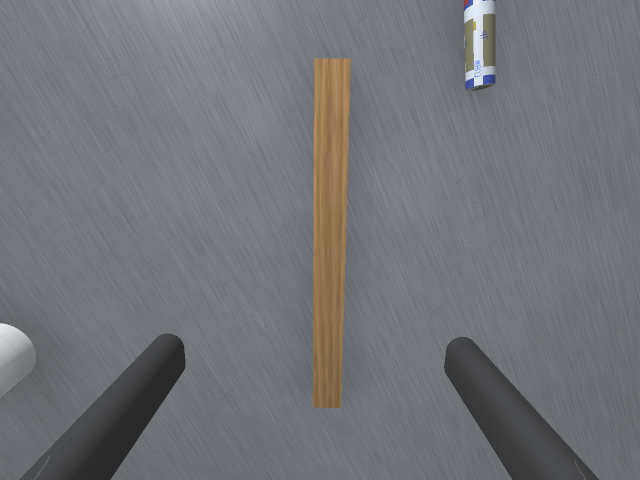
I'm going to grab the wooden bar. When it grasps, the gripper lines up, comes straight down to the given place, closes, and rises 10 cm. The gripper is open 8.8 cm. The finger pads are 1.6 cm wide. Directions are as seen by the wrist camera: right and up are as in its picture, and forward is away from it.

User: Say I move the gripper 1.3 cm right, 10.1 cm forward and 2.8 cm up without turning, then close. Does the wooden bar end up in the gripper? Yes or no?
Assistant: Yes

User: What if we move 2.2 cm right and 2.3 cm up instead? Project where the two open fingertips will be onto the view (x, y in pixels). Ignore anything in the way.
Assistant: [250, 288] and [509, 291]

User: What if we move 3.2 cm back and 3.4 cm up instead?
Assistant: [126, 262] and [498, 267]

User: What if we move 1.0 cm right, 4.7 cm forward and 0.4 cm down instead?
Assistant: [248, 327] and [427, 329]

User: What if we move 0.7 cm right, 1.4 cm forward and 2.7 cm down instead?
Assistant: [218, 411] and [447, 413]

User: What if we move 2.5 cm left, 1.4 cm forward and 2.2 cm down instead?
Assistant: [137, 398] and [366, 400]

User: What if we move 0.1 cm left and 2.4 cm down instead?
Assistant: [182, 426] and [442, 428]

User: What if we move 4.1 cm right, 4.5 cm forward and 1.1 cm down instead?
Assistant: [311, 343] and [492, 345]

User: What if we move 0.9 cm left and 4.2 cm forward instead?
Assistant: [205, 322] and [391, 324]
